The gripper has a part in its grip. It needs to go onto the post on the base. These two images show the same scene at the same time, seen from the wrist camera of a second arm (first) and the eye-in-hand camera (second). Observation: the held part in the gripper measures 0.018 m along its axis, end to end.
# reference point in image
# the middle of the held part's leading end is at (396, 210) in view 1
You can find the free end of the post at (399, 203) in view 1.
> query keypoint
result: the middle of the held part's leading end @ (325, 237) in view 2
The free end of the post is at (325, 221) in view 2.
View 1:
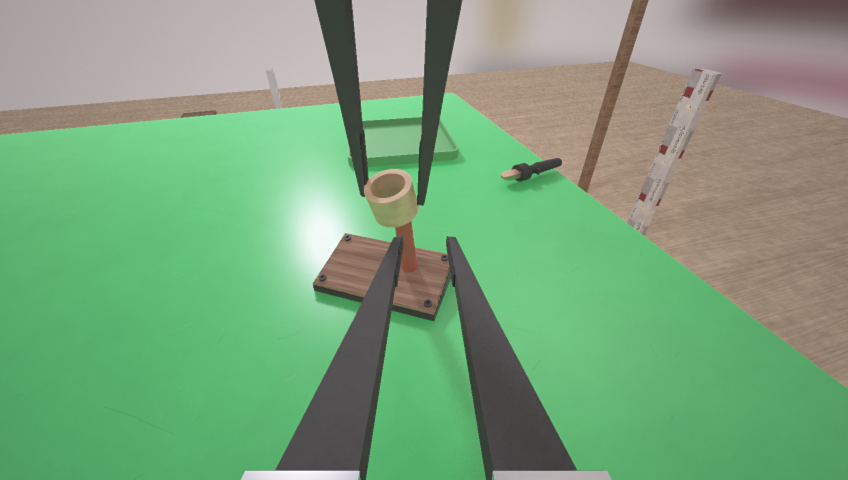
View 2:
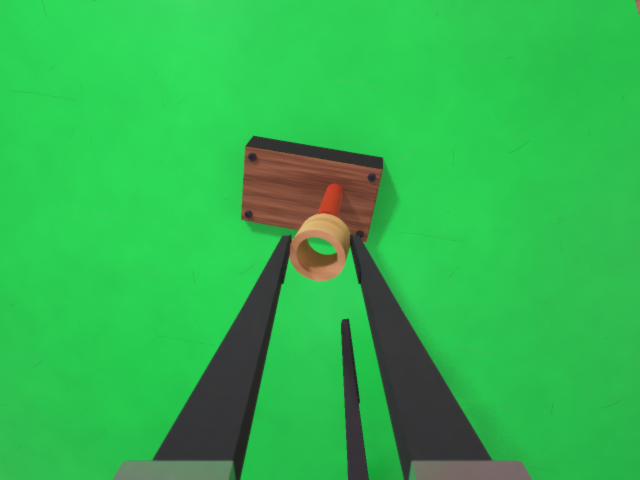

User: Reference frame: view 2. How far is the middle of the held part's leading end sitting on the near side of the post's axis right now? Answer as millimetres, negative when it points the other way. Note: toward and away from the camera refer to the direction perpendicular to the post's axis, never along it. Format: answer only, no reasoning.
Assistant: -7
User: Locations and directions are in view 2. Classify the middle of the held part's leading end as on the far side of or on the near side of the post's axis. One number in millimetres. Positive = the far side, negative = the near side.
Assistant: 7
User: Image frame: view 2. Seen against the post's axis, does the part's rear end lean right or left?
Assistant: left
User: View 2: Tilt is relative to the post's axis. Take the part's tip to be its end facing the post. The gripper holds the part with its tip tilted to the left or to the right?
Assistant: The tip is tilted to the right.
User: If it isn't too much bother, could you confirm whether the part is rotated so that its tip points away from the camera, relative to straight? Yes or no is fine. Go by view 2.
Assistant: No
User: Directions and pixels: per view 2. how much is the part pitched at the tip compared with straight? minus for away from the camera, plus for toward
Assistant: +5.5°
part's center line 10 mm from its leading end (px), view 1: (391, 197)
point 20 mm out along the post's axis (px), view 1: (395, 174)
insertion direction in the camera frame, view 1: [0.07, 0.67, 0.74]
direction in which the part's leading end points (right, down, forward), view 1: [0.18, 0.62, 0.76]
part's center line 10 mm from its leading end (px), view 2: (320, 247)
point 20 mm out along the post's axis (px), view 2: (321, 237)
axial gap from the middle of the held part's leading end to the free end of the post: 2 mm
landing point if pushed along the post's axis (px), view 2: (325, 236)
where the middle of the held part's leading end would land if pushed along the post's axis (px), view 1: (396, 212)
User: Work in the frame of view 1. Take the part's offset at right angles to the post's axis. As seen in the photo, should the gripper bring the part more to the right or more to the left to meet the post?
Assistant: It should bring it more to the right.
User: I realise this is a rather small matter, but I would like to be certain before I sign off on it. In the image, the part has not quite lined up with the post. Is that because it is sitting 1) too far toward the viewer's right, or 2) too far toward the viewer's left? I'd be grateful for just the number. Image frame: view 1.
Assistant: 2
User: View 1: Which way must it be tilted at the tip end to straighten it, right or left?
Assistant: left
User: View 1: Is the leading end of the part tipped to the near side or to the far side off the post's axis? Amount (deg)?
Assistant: far side, 2.0°
